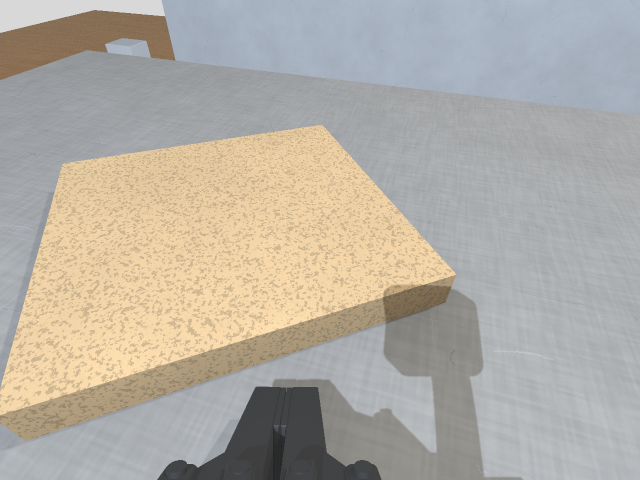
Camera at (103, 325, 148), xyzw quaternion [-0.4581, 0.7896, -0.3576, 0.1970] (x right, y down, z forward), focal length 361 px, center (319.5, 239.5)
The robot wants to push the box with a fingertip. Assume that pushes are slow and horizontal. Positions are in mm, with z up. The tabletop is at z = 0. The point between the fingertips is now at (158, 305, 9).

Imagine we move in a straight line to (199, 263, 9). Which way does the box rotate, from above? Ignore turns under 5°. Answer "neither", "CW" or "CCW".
CCW

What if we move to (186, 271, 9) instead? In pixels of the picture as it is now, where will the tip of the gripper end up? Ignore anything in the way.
(325, 319)

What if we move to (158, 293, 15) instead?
(314, 388)
